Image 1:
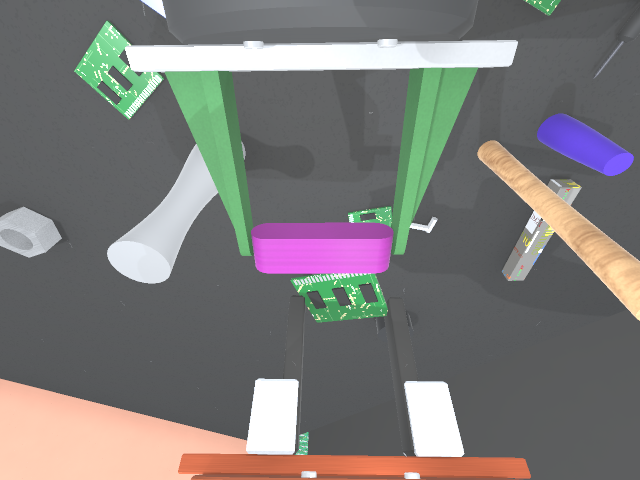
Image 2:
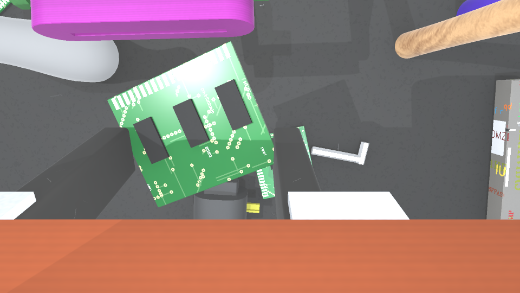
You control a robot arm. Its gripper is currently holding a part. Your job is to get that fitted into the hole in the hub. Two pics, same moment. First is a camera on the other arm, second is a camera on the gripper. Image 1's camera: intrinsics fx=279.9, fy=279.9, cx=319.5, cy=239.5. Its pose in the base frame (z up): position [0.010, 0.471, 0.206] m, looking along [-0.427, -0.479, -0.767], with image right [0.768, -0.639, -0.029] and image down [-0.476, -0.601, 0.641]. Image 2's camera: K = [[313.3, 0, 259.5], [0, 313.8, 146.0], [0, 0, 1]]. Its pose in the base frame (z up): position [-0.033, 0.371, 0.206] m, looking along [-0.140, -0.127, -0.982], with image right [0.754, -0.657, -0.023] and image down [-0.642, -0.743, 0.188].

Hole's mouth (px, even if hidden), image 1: (323, 262)
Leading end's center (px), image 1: (329, 273)
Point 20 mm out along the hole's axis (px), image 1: (322, 295)
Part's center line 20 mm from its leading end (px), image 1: (342, 299)
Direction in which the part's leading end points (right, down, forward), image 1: [-0.36, -0.75, -0.55]
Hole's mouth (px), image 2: (149, 32)
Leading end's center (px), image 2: (166, 71)
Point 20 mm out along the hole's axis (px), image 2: (152, 105)
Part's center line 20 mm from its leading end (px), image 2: (194, 134)
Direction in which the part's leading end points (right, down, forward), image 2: [-0.39, -0.91, -0.12]
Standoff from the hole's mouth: 9.8 mm
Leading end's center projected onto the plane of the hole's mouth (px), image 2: (165, 38)
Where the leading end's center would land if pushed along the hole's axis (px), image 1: (329, 256)

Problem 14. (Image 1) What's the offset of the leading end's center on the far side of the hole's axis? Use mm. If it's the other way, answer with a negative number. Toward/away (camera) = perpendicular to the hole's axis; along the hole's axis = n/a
+4.8

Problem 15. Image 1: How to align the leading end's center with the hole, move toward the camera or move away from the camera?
Toward

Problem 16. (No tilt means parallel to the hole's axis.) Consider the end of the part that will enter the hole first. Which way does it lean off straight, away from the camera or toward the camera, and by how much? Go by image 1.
Toward the camera, 6.7°

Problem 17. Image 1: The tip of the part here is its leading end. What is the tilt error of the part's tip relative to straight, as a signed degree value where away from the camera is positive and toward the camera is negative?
-6.7°

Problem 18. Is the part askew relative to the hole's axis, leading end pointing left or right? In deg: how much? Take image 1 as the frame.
Left, 21.0 degrees

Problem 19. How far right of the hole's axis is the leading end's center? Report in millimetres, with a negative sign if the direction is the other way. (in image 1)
+3.0

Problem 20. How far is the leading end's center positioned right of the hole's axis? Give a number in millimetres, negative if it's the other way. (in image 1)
+3.0

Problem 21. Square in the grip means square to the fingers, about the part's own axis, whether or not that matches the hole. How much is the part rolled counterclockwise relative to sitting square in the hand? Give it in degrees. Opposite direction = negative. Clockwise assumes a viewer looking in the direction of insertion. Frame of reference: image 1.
+9.1

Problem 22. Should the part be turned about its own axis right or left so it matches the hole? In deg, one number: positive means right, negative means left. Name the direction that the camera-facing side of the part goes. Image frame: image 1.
+10.4
